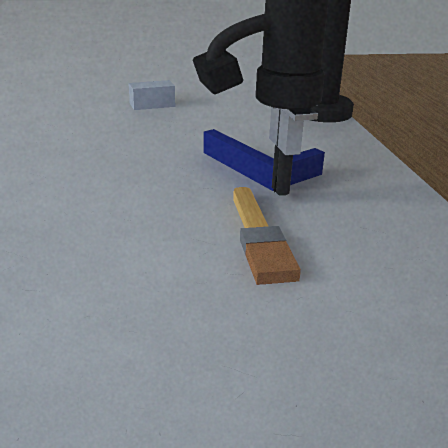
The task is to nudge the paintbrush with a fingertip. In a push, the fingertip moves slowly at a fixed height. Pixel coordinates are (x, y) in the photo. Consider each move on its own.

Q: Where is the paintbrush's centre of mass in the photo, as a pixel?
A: (259, 234)

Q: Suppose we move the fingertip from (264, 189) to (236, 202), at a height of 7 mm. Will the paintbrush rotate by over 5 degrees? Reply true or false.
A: true

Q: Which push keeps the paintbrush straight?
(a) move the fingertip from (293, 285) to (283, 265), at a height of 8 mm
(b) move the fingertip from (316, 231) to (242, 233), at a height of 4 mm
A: (a)

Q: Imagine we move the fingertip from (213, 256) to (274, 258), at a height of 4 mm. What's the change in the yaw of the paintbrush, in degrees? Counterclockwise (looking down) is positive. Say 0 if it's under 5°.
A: 20

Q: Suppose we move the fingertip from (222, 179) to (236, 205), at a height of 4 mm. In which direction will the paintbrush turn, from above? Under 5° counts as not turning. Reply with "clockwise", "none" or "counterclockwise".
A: none

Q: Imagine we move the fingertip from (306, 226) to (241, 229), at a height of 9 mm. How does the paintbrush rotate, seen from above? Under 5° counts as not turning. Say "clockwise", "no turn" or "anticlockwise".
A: anticlockwise
